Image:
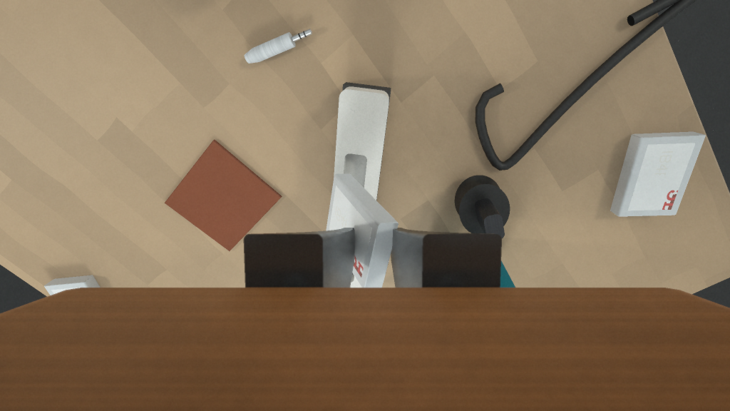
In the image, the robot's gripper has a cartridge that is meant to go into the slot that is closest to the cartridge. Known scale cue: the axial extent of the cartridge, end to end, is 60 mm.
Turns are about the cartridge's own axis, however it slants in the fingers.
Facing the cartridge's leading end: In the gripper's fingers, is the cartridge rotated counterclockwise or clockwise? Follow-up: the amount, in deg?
Counterclockwise, 12 degrees

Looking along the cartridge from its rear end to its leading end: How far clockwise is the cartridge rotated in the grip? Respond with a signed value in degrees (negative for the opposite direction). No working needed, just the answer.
12
